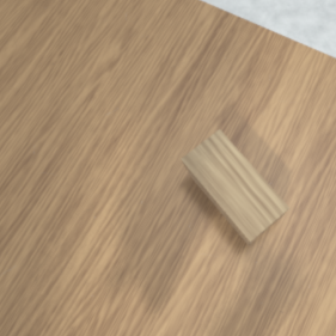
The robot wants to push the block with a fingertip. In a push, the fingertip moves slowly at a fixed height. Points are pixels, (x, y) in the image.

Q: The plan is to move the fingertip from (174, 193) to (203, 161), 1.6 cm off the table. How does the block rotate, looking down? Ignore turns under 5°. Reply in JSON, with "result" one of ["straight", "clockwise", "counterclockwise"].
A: {"result": "clockwise"}
